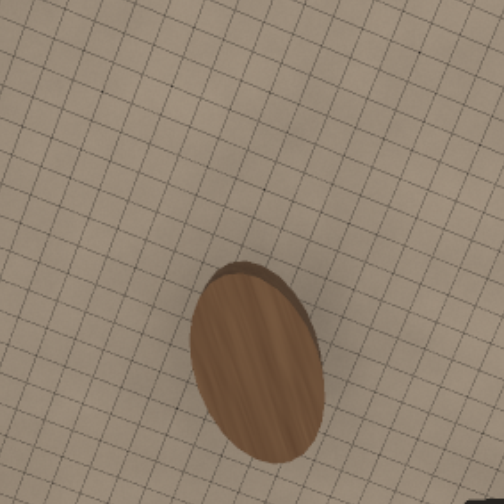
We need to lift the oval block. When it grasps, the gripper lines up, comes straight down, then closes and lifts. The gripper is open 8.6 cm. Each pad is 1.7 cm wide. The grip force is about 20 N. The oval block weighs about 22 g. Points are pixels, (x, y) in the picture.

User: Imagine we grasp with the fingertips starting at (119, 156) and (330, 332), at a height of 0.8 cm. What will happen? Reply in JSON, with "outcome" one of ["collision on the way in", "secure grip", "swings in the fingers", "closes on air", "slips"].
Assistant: {"outcome": "collision on the way in"}
